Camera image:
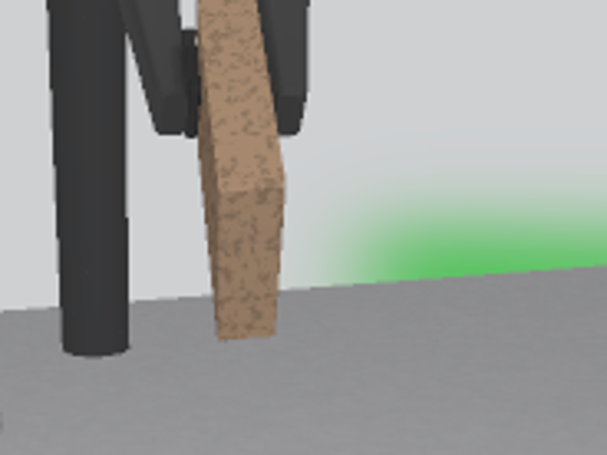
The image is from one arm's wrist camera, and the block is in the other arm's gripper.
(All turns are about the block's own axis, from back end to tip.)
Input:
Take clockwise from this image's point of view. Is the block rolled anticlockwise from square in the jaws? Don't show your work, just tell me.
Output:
Yes
